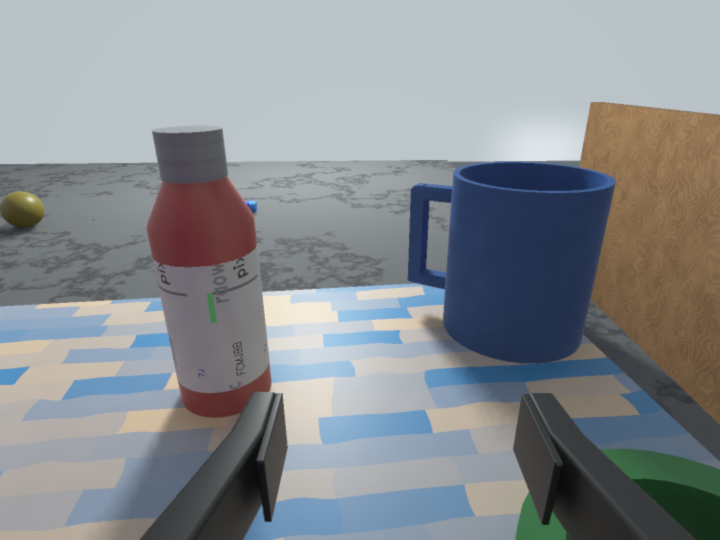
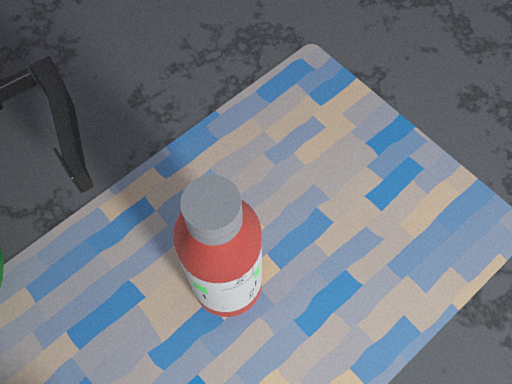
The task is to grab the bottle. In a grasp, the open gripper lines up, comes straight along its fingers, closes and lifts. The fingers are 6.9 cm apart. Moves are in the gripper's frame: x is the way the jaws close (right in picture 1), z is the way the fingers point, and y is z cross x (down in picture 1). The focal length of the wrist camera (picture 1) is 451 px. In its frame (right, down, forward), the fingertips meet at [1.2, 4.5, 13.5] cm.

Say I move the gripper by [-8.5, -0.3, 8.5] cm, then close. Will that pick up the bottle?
Yes.

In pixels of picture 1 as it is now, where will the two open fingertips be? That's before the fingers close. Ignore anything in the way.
[136, 288] and [281, 288]

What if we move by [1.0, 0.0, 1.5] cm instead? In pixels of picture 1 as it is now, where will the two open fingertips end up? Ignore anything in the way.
[322, 389] and [532, 390]

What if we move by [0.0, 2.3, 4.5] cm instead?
[308, 388] and [476, 388]
